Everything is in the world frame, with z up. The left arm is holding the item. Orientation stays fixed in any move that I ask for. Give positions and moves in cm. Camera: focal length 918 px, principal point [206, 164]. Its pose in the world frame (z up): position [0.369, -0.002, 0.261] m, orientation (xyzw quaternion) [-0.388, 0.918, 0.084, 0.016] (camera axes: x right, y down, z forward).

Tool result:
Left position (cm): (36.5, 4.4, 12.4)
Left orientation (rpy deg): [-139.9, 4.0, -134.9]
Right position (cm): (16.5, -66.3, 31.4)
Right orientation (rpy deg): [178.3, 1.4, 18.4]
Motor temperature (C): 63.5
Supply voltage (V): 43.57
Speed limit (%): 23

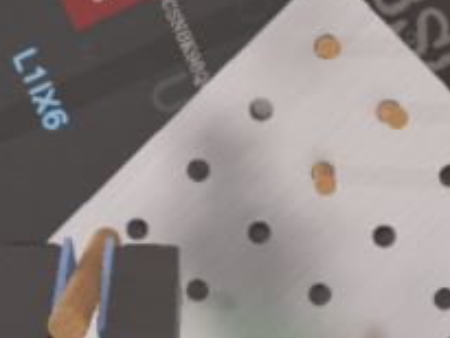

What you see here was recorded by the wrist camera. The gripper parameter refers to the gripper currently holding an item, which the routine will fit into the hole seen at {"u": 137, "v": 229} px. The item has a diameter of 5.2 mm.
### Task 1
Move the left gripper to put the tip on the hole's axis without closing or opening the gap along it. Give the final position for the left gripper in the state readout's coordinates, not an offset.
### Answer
(36.0, 6.3, 12.4)
